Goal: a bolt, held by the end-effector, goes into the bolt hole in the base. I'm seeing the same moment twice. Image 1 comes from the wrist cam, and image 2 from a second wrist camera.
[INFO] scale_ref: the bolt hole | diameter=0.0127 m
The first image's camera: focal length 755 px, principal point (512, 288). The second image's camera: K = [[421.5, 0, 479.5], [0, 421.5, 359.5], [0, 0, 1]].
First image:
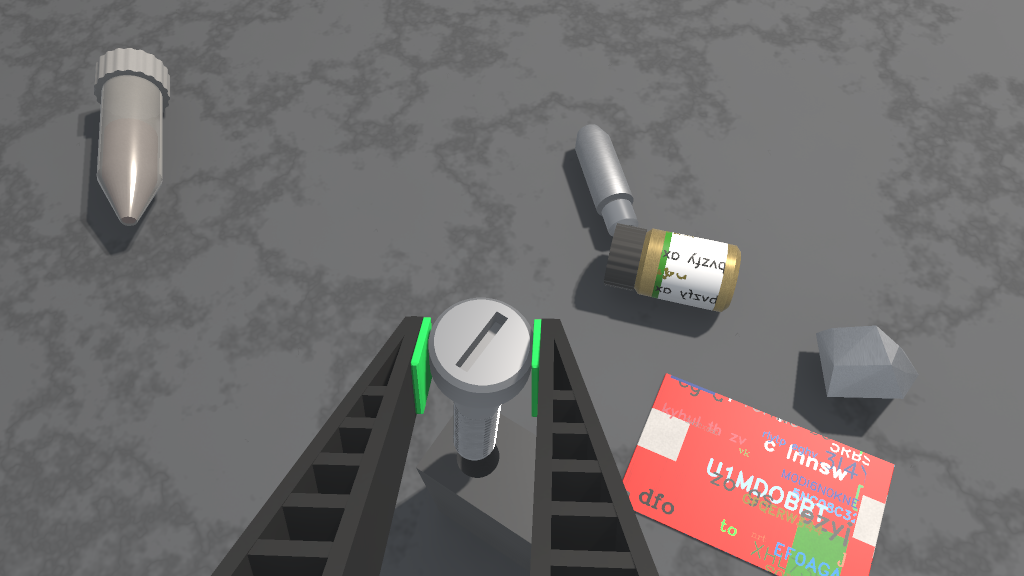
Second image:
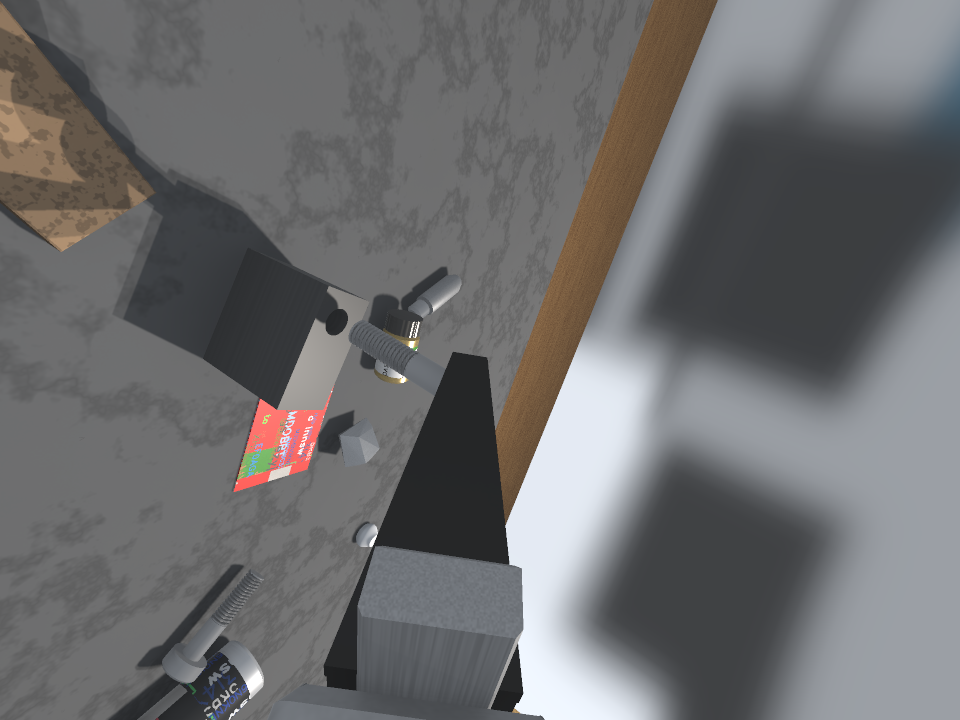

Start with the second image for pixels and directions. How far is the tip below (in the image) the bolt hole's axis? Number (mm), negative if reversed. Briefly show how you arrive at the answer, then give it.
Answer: Tip at (358, 331), bolt hole at (336, 322)
Gap along the axis ≈ 12.1 mm
Pushed straight in, it lands at (338, 321)
Its miss has a component of 1.3 px toward the top of the picture
Scale that way ≈ 2.26 px/mm
Offset = 1.3 / 2.26 = 0.6 mm
=> -0.6

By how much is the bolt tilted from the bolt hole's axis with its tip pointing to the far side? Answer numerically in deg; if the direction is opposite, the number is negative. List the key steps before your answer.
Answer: Tip at (358, 331)
30 mm back along its center line: (411, 364)
If it were straight, that would be at (411, 359)
The difference has a component of 3.6 px to the far side
At about 1.28 px/mm, that's 3.6 / 1.28 = 2.8 mm
Its back end leans asin(2.8 / 30) = 5° that way, so its tip points to the near side
=> -5

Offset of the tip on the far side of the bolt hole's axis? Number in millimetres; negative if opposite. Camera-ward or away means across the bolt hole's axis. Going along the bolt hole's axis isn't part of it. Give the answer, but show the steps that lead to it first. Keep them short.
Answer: The second image: tip at (358, 331), bolt hole at (336, 322)
The first image: tip at (474, 440), bolt hole at (478, 456)
Let g be the gap along the axis, d the offset away from the second image's camera, and s the offset downward in the second image
s ≈ -0.6 mm
In the second image it looks 9.4 mm out along the axis: 0.74 g + 0.67 d = 9.4
In the first image it looks 0.2 mm across the axis (right is positive): 0.84 d + 0.54 s = 0.2
Solving: g = 12.1 mm, d = 0.6 mm
=> 0.6

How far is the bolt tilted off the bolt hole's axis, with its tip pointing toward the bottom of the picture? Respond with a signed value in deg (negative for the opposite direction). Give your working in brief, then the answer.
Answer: Tip at (358, 331)
30 mm back along its center line: (411, 364)
If it were straight, that would be at (411, 359)
The difference has a component of 4.9 px toward the bottom of the picture
At about 2.46 px/mm, that's 4.9 / 2.46 = 2.0 mm
Its back end leans asin(2.0 / 30) = 4° that way, so its tip points toward the top of the picture
=> -4

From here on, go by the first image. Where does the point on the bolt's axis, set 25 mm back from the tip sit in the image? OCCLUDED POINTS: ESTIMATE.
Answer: (477, 407)

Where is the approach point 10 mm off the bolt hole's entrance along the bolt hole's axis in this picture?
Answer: (475, 446)

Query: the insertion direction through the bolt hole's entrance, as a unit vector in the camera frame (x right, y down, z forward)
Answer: [0.04, 0.49, 0.87]

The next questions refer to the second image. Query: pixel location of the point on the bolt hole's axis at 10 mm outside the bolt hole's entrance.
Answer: (353, 330)

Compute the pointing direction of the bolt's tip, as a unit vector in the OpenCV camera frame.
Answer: [-0.83, -0.47, 0.31]

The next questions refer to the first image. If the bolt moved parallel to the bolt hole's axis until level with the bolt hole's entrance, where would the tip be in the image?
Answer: (477, 453)
